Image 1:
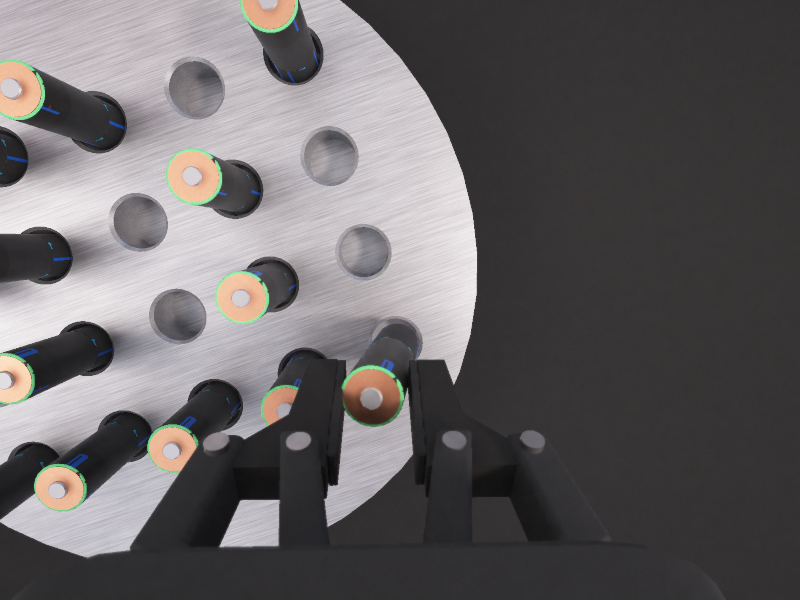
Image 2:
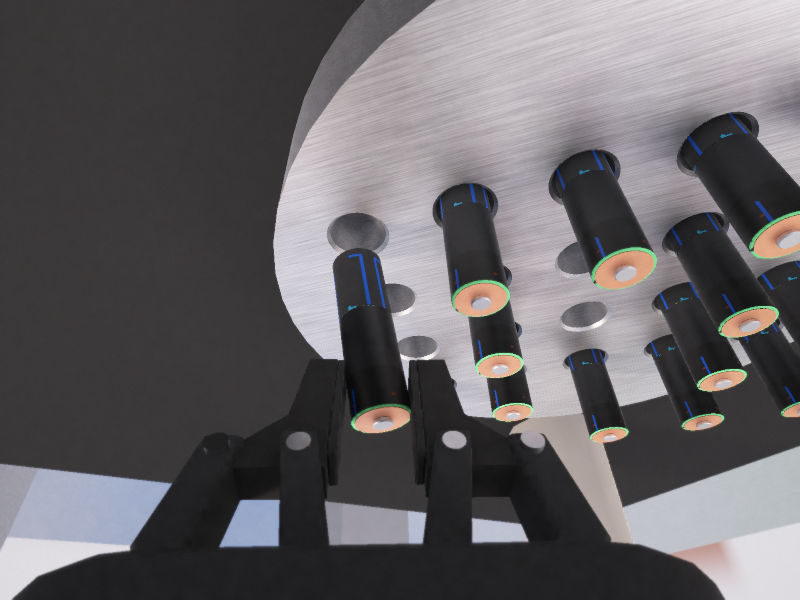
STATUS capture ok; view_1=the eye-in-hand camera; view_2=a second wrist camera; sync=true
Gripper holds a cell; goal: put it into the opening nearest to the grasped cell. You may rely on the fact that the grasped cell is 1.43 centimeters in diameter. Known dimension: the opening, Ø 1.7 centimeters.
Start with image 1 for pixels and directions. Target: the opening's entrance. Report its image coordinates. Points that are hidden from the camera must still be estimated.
(395, 343)
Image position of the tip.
(397, 344)
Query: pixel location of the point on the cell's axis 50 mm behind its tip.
(371, 397)
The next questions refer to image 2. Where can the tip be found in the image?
(356, 264)
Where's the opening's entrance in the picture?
(358, 236)
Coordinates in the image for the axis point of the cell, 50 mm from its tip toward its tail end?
(382, 420)
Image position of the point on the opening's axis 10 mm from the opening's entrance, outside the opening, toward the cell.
(357, 260)
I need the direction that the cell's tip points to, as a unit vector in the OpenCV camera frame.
[-0.18, -0.77, 0.62]
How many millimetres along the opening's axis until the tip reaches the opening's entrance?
10.2 mm
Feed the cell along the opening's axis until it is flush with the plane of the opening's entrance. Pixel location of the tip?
(357, 240)
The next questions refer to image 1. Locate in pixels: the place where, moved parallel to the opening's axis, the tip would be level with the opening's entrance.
(396, 338)
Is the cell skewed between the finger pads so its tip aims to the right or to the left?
Right
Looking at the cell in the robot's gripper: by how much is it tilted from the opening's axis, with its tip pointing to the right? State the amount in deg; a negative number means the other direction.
8.7
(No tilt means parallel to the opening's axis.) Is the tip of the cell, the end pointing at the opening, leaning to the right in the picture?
Yes
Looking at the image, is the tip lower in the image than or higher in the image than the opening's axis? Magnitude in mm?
Higher, 1.8 mm
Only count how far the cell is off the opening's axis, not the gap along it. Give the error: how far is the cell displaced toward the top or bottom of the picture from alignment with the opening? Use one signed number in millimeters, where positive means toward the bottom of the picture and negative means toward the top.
-1.8 mm
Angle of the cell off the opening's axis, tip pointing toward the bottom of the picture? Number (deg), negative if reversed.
-0.2
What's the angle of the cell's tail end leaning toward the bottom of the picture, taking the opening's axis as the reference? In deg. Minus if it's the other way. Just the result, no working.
0.2
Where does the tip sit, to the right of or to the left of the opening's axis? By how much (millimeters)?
Right, 0.2 mm
